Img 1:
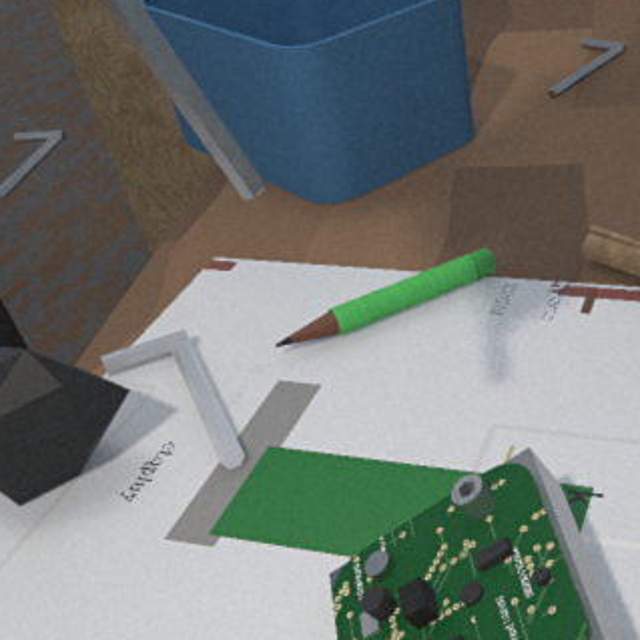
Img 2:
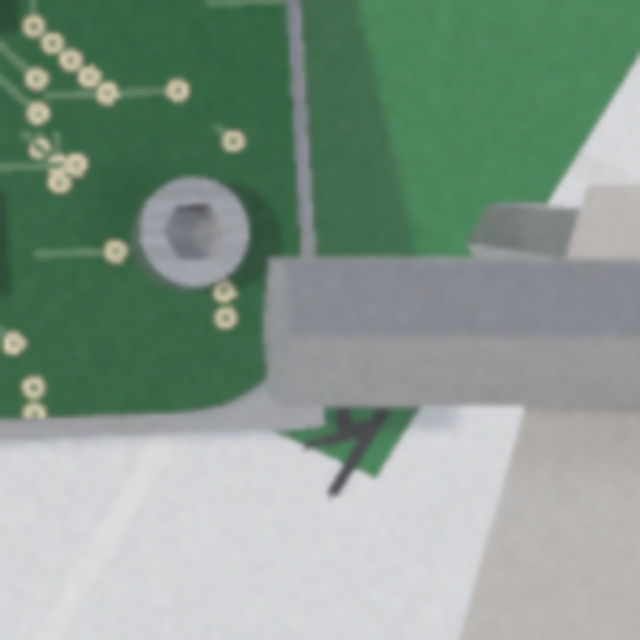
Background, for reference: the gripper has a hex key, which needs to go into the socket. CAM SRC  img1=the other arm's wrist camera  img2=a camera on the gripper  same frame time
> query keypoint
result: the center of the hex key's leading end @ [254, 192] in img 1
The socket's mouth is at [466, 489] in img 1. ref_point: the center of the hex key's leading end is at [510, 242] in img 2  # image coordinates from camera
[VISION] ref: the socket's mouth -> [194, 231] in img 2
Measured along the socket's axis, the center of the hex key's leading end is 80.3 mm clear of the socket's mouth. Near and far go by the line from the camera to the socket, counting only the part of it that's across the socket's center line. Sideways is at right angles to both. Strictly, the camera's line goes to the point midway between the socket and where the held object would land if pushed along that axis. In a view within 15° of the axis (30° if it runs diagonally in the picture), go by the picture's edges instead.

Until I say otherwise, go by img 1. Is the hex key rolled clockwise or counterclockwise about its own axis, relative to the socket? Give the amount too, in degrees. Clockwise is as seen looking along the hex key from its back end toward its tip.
2° clockwise

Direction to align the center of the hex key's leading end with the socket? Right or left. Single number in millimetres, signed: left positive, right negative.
9.6

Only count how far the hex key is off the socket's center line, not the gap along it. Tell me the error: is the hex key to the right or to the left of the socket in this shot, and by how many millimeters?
To the right, 9.6 millimeters

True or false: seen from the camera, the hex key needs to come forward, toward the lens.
True

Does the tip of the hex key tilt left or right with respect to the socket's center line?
left

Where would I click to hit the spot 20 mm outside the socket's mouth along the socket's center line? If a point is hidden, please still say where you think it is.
[418, 439]

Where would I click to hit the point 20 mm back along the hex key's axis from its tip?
[179, 85]

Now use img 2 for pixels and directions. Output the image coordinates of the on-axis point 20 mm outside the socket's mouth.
[229, 206]

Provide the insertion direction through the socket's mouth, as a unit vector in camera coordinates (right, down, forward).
[0.00, 0.12, 0.99]

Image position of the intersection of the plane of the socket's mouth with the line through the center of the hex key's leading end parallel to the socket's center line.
[273, 329]

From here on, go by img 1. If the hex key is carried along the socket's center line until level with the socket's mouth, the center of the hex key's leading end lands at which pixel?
[489, 455]

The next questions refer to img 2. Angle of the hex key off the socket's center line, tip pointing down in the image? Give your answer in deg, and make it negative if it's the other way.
-7

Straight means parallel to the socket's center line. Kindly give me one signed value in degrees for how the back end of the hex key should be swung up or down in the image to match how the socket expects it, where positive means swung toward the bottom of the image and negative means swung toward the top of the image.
-7°

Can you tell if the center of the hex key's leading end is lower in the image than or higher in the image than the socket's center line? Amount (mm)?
8.0 mm lower

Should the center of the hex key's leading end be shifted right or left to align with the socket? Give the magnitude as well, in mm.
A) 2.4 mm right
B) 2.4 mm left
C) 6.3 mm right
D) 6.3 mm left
D

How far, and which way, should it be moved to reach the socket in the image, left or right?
6.3 mm left
